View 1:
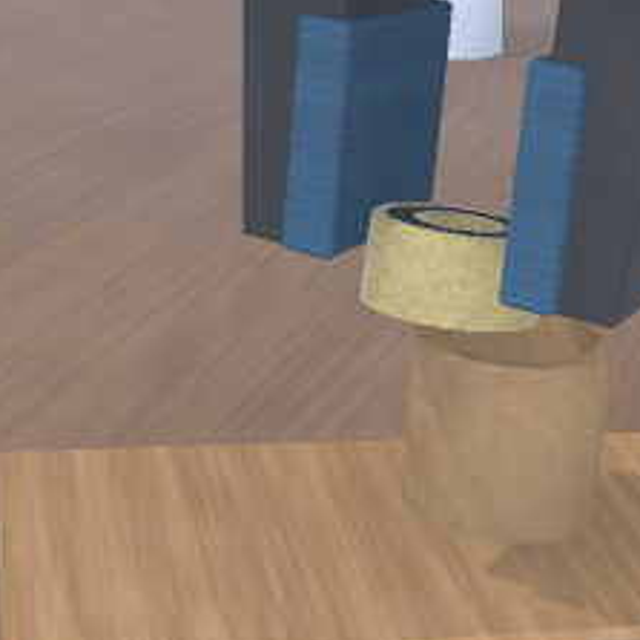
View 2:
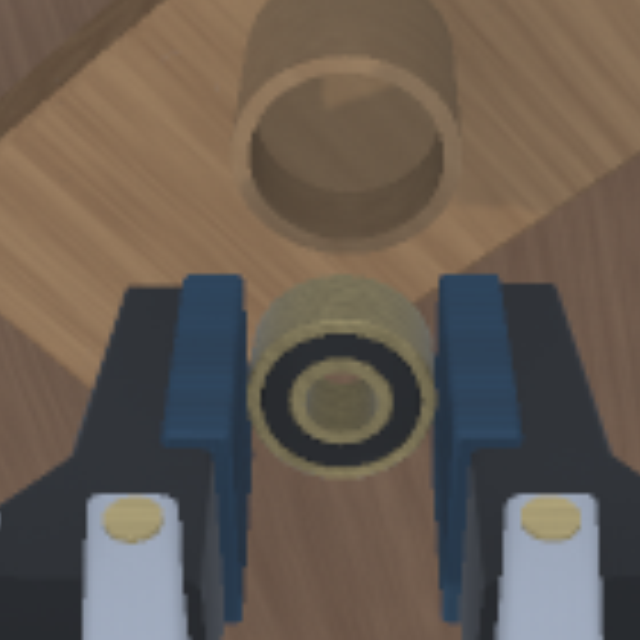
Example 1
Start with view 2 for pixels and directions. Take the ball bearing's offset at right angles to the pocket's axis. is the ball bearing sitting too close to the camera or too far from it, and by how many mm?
too far from the camera, 18.0 mm

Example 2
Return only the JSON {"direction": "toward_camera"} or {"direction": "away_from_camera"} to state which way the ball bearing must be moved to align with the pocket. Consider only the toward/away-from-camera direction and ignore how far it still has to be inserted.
{"direction": "toward_camera"}

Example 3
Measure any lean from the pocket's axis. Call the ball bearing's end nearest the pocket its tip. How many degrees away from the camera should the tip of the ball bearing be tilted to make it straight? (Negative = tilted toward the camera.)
-7°

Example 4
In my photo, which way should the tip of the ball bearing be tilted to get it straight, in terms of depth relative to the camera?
Toward the camera

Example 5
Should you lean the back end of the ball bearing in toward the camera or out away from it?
away
